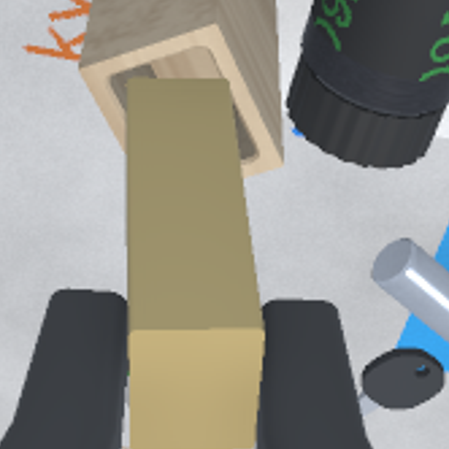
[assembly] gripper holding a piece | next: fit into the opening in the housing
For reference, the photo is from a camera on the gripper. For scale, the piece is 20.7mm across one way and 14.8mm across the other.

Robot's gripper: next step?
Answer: Tilt the piece's rear end 4° left and 3° away from the camera, pivoting on its tip. Twist it 25° counterclockwise, as seen from its rear end. Shift the piece 0.9 mm right and 1.3 mm towards the camera. Then push it straight in.

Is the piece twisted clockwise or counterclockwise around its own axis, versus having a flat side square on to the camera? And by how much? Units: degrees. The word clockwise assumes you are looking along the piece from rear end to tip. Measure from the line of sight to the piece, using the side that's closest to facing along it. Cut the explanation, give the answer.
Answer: Clockwise, 5°
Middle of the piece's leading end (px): (176, 137)
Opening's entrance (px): (183, 119)
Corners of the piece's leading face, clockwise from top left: (126, 77), (230, 78), (223, 193), (125, 193)
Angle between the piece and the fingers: 5°
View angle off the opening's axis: 37°
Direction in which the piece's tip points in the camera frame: [-0.10, -0.49, 0.86]
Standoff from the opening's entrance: 2.8 mm
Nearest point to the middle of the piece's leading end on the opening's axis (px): (182, 130)
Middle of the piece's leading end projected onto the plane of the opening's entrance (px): (177, 125)
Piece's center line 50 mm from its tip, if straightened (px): (159, 398)
